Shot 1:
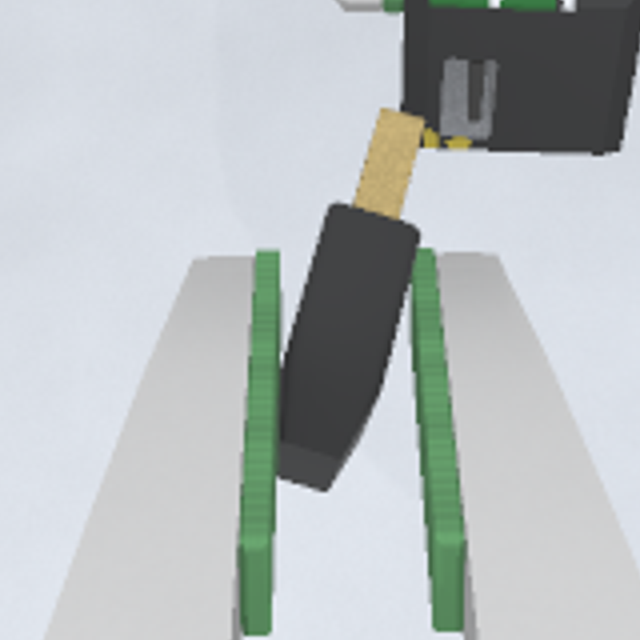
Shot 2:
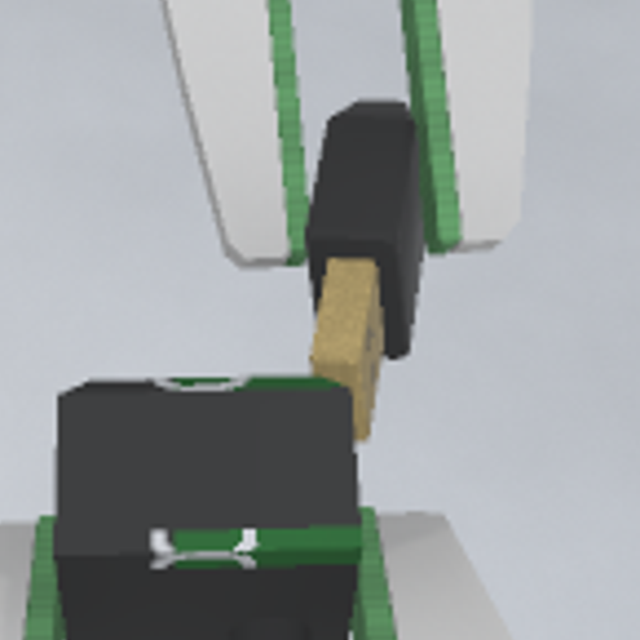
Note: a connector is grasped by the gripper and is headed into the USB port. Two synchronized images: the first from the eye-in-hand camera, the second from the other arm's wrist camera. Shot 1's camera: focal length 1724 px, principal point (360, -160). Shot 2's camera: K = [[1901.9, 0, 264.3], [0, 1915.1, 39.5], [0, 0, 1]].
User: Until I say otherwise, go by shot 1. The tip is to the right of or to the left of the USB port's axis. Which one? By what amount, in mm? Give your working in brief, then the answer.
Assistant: Tip at (395, 138), USB port at (467, 99)
Gap along the axis ≈ 5.1 mm
Pushed straight in, it lands at (396, 97)
Its miss has a component of 71.3 px to the left
Scale that way ≈ 9.84 px/mm
Offset = 71.3 / 9.84 = 7.2 mm
Answer: 7.2 mm left

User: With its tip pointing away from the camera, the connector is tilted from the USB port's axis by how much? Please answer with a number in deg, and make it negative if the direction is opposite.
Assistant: -9

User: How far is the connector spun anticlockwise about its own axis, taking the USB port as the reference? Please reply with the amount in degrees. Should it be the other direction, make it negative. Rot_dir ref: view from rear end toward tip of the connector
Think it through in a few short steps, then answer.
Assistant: Across its tip, its midline runs from (373, 131) to (416, 144)
Matched to the USB port, that would run from (373, 133) to (417, 143)
So it's rolled about 9° clockwise
Answer: -9

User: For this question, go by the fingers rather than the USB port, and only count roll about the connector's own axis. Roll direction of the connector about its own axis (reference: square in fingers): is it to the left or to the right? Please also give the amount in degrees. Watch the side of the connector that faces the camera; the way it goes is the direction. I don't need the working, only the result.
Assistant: 7 degrees right
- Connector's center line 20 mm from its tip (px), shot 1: (343, 326)
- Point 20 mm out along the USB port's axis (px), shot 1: (468, 271)
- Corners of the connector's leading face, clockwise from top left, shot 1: (381, 105), (426, 118), (408, 169), (365, 156)
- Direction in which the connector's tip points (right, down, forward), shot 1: [0.25, -0.78, 0.58]
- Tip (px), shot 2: (339, 402)
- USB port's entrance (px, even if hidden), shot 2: (261, 455)
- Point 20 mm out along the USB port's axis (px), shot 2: (253, 260)
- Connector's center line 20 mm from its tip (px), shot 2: (368, 236)
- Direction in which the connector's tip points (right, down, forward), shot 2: [-0.17, 0.67, -0.72]
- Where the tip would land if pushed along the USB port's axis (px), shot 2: (343, 454)

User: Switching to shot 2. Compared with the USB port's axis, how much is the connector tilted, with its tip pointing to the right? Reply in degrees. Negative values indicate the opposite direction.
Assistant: -12
